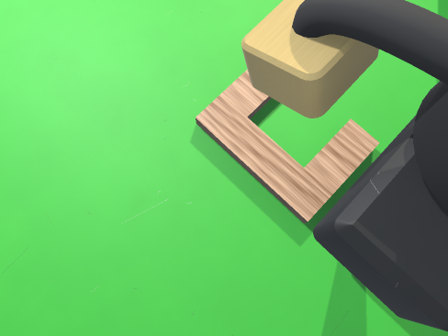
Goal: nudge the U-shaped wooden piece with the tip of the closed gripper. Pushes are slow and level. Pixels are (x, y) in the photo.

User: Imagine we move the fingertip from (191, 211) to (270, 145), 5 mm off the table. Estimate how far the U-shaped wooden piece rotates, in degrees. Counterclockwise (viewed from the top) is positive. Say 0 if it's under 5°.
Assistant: 0
